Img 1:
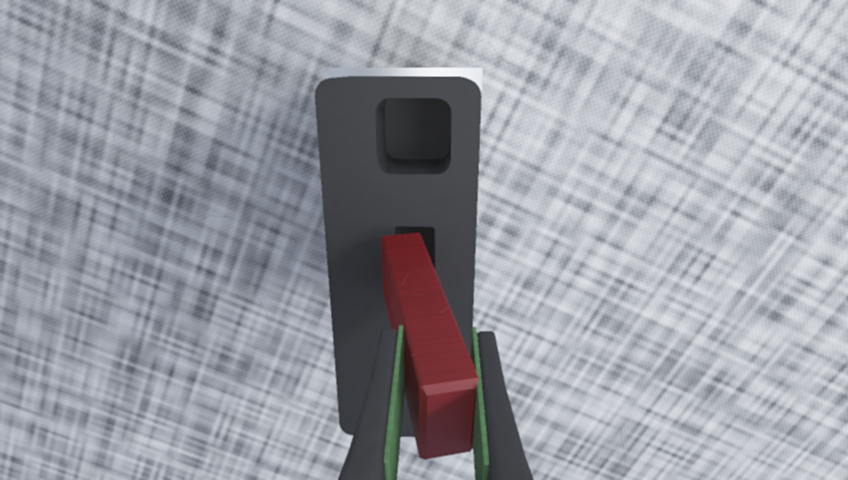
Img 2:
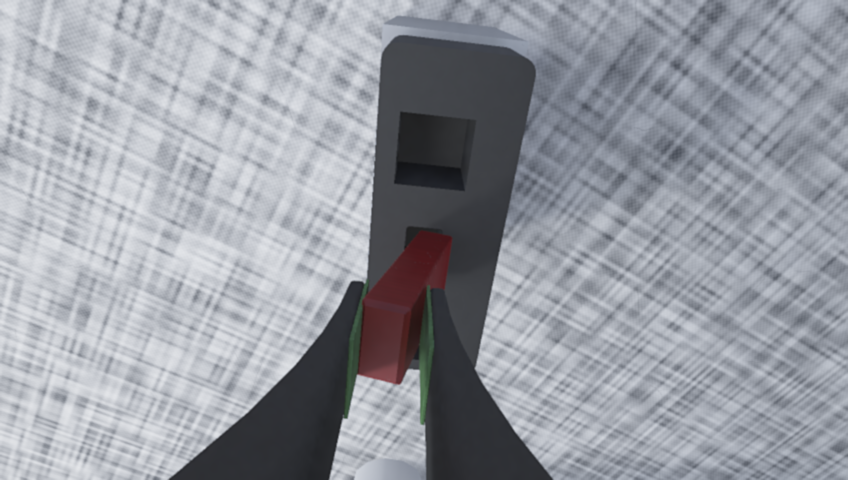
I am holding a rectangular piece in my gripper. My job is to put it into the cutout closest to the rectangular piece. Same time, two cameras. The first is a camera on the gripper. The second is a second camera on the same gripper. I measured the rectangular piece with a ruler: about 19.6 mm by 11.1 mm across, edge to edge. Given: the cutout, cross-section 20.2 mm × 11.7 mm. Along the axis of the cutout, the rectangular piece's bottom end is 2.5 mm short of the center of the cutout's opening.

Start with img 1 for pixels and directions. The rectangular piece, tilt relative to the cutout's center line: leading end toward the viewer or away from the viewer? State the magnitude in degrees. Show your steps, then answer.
Leading end at (400, 262)
50 mm back along its center line: (439, 390)
If it were straight, that would be at (380, 362)
The difference has a component of 24.4 px away from the viewer
At about 4.28 px/mm, that's 24.4 / 4.28 = 5.7 mm
Its back end leans asin(5.7 / 50) = 7° that way, so its leading end points toward the viewer
=> toward, 7°
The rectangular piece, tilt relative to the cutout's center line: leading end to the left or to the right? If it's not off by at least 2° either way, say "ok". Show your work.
Leading end at (400, 262)
50 mm back along its center line: (439, 390)
If it were straight, that would be at (380, 362)
The difference has a component of 63.5 px to the right
At about 5.08 px/mm, that's 63.5 / 5.08 = 12.5 mm
Its back end leans asin(12.5 / 50) = 14° that way, so its leading end points to the left
=> left
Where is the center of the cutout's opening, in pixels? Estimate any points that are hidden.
(414, 259)
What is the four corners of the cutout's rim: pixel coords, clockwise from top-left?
(394, 226), (434, 227), (434, 290), (395, 289)
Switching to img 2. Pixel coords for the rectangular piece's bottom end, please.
(432, 259)
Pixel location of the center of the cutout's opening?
(421, 254)
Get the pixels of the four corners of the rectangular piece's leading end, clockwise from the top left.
(422, 232), (449, 237), (442, 286), (416, 281)
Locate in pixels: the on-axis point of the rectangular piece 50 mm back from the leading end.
(391, 327)
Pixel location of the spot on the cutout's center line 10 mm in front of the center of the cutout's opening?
(421, 269)
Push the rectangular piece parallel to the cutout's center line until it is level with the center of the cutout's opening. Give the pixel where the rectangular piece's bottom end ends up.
(432, 256)
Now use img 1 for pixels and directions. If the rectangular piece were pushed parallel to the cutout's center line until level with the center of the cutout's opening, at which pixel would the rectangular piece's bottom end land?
(401, 258)
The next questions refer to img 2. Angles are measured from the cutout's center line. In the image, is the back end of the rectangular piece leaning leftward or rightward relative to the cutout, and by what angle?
Leftward, 12°
